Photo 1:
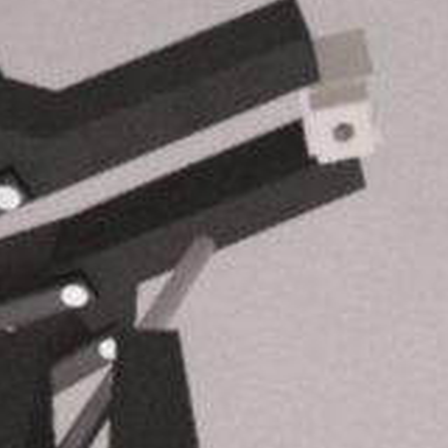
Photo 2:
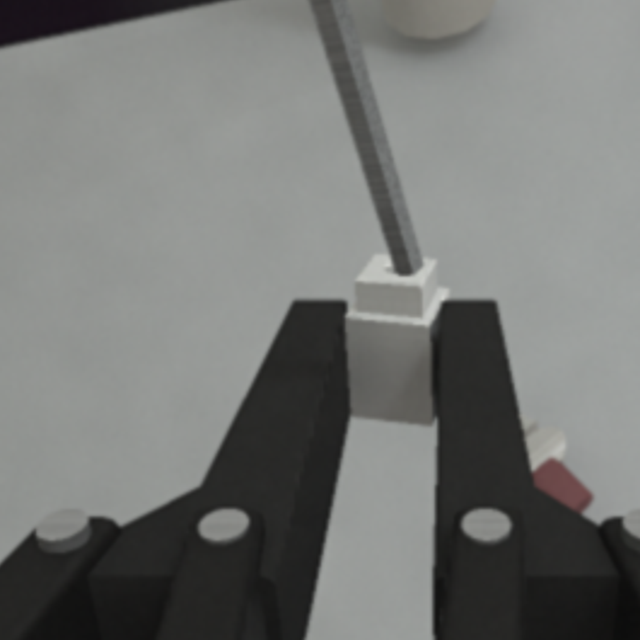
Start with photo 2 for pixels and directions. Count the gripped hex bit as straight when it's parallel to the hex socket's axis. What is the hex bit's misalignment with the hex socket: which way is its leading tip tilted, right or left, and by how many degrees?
Right, 12 degrees
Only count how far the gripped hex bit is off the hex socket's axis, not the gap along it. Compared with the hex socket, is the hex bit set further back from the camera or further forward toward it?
Further forward
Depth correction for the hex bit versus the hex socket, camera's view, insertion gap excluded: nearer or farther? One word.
farther
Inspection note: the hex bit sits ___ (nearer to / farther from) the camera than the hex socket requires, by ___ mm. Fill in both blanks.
Nearer to, 27.0 mm
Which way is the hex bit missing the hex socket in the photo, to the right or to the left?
It's missing it to the right.
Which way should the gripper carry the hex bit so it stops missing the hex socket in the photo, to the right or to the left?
It should carry it to the left.
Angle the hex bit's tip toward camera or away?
toward
